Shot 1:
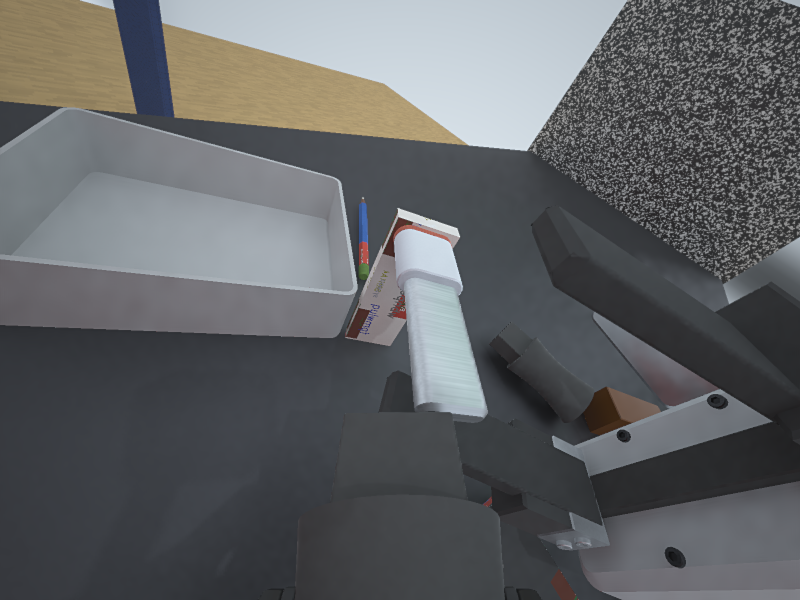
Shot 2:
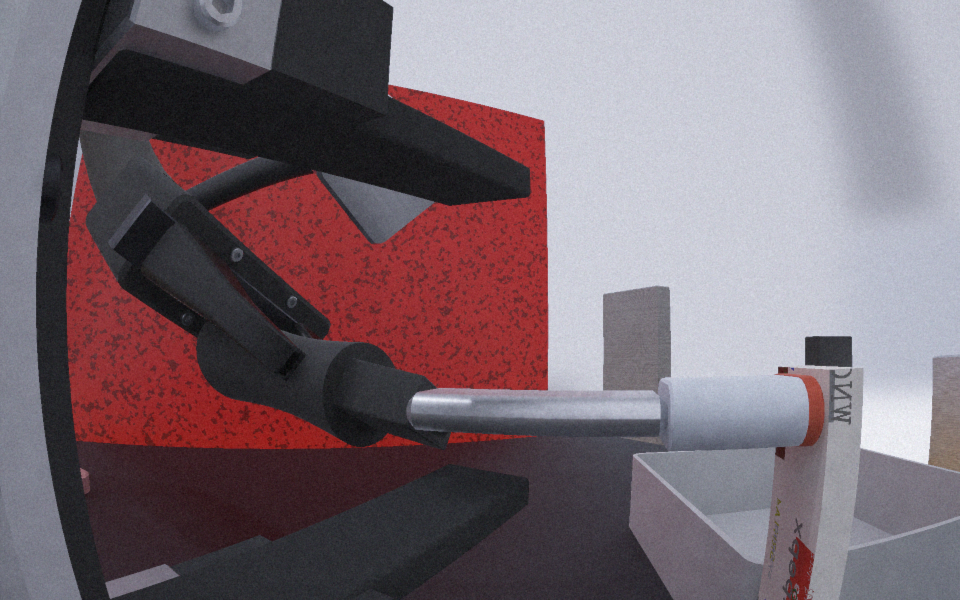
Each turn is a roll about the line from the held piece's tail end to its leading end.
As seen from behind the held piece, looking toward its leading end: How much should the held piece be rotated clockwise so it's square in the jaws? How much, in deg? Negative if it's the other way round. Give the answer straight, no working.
0
